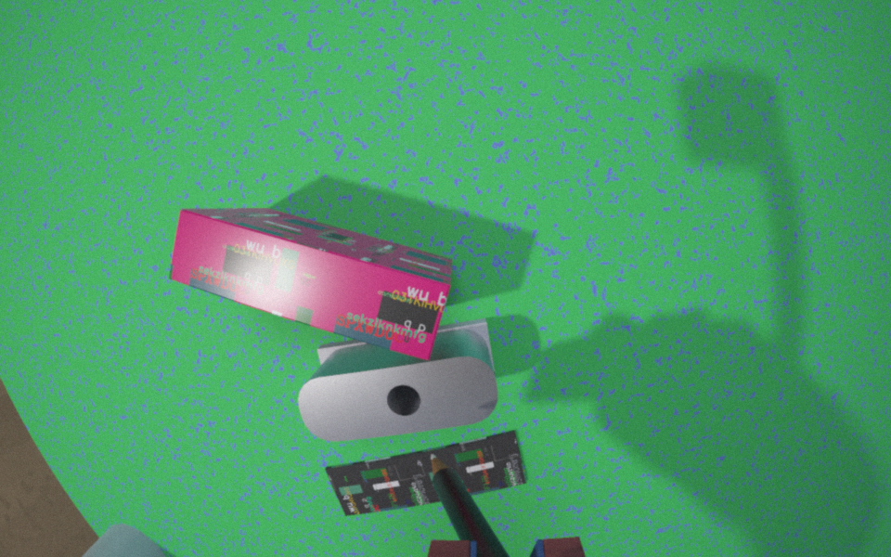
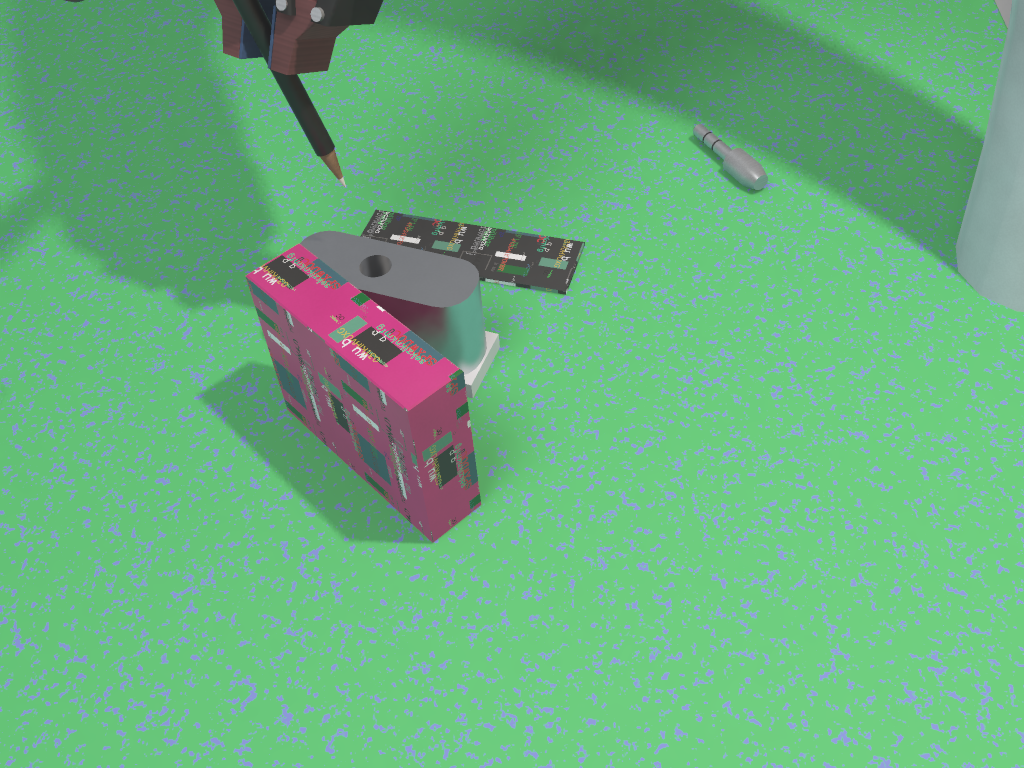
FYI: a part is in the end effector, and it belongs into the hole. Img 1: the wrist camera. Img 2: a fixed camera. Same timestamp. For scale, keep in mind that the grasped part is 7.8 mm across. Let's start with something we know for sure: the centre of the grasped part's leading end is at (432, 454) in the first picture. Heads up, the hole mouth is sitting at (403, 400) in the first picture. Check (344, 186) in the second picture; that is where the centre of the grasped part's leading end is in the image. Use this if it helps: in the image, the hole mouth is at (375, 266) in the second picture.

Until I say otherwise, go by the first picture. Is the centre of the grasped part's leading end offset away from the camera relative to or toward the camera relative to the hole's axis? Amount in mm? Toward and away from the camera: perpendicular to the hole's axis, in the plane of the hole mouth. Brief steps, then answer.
The first picture: leading end at (432, 454), hole at (403, 400)
The second picture: leading end at (344, 186), hole at (375, 266)
Let g be the gap along the axis, d the offset away from the first picture's camera, and s the offset to the right in the first picture
s ≈ 13.0 mm
In the first picture it looks 14.9 mm out along the axis: 0.42 g + 0.91 d - 0.08 s = 14.9
In the second picture it looks 32.1 mm out along the axis: 0.75 g + 0.4 d + 0.53 s = 32.1
Solving: g = 32.2 mm, d = 2.7 mm
So: Away, 2.7 mm
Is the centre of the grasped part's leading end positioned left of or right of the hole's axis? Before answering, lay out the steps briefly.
Leading end at (432, 454), hole at (403, 400)
Gap along the axis ≈ 32.2 mm
Pushed straight in, it lands at (435, 412)
Its miss has a component of 33.9 px right
Scale that way ≈ 2.61 px/mm
Offset = 33.9 / 2.61 = 13.0 mm
So: Right
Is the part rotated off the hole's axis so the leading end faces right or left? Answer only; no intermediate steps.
Left
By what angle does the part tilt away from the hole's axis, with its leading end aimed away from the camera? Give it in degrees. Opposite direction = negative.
8
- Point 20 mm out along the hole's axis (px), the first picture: (397, 423)
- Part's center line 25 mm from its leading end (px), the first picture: (452, 492)
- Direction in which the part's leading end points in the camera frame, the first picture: [-0.25, -0.06, 0.97]
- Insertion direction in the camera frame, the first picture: [0.02, -0.15, 0.99]
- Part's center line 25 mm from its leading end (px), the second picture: (316, 133)
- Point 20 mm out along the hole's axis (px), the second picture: (367, 227)
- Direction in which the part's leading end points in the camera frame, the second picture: [0.33, 0.67, 0.66]
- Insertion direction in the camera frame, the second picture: [0.06, 0.66, 0.75]
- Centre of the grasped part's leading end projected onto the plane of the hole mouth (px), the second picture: (358, 249)
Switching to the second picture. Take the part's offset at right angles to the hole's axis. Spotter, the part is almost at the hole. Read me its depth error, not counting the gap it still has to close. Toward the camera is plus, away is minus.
-12.1 mm
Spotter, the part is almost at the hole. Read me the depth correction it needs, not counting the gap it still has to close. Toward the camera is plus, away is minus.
+12.1 mm
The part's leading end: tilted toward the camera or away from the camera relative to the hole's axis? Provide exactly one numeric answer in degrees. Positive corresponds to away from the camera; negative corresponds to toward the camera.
-7
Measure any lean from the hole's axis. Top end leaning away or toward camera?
away
